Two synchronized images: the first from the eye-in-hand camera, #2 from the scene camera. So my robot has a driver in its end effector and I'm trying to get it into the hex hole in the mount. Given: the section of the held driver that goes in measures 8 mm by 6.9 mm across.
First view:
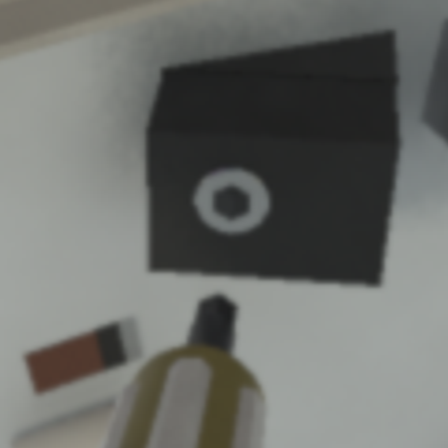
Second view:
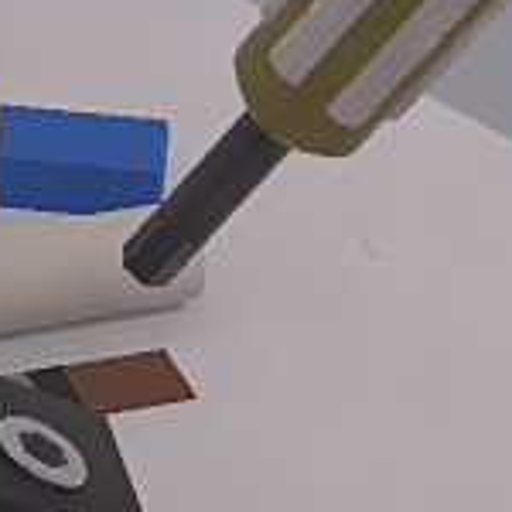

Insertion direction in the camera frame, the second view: [-0.47, 0.79, 0.40]
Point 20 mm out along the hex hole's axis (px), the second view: (116, 337)
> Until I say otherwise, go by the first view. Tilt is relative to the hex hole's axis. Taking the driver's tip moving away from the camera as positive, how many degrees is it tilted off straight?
14°
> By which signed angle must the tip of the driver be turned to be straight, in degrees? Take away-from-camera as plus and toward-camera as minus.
-14°
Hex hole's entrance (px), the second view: (43, 449)
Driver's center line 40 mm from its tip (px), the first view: (194, 418)
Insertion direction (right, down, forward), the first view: [0.11, -0.61, 0.78]
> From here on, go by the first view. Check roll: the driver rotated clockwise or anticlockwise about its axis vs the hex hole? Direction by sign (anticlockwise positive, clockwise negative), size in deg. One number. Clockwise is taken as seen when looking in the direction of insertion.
-5
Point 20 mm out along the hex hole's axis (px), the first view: (222, 261)
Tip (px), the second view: (142, 268)
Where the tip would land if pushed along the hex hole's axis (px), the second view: (36, 429)
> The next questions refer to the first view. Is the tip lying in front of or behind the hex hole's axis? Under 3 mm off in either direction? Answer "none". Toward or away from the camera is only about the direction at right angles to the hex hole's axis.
Behind
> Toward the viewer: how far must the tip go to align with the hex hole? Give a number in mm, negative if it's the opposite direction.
4
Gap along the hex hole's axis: 29 mm
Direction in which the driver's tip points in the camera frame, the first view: [0.11, -0.40, 0.91]
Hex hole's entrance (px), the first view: (231, 202)
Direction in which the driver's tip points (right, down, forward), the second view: [-0.50, 0.63, 0.59]
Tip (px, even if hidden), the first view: (217, 312)
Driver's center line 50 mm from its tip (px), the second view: (359, 31)
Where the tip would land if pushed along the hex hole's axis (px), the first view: (230, 222)
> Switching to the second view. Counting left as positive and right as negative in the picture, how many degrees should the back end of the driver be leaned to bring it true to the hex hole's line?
7°
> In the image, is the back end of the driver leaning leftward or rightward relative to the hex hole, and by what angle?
Rightward, 7°
